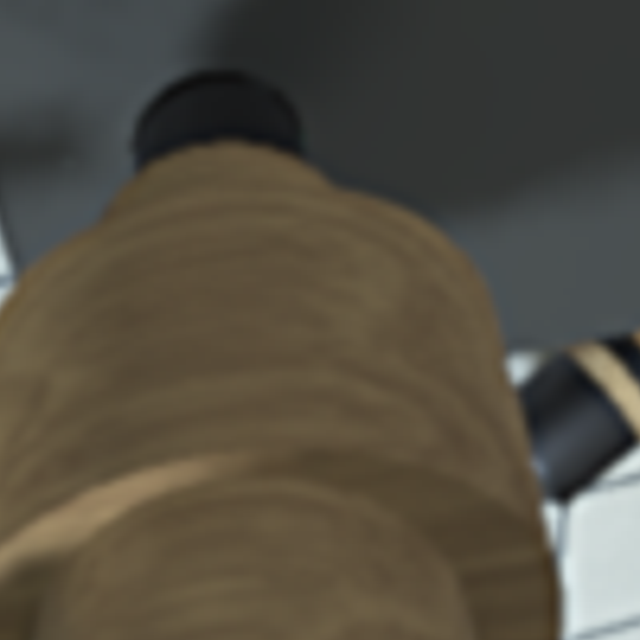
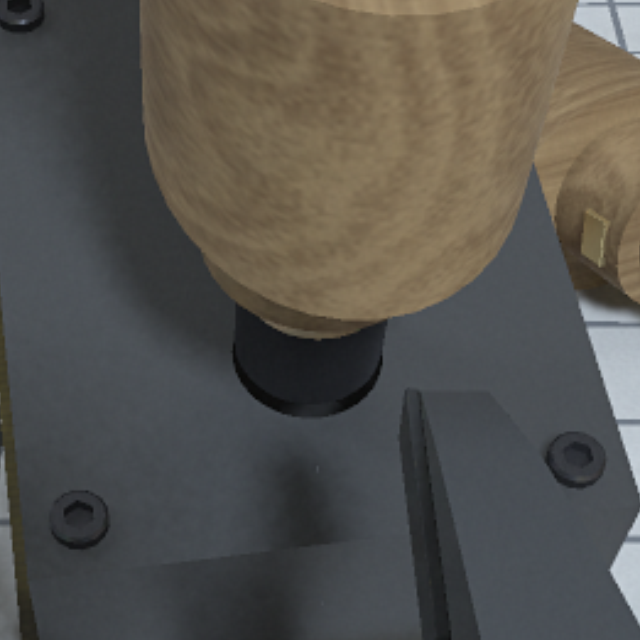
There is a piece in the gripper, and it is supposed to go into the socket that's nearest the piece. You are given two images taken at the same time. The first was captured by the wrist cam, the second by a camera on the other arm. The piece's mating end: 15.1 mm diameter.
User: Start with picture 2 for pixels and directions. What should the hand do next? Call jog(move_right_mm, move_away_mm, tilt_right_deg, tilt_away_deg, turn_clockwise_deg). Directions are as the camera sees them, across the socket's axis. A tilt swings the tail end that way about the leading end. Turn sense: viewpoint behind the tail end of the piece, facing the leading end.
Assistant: jog(0.1, 0.0, 0, 0, 0)
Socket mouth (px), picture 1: (218, 145)
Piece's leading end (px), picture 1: (218, 153)
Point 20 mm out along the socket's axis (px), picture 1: (226, 263)
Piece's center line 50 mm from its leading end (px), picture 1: (241, 499)
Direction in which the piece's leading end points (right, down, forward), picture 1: [0.00, -0.55, 0.83]
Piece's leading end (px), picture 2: (307, 345)
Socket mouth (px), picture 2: (307, 354)
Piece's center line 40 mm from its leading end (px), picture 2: (340, 66)
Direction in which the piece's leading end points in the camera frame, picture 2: [-0.01, 0.50, 0.86]
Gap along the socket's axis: 2 mm
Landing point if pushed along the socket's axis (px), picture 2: (306, 354)
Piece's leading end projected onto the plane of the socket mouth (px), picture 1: (218, 145)
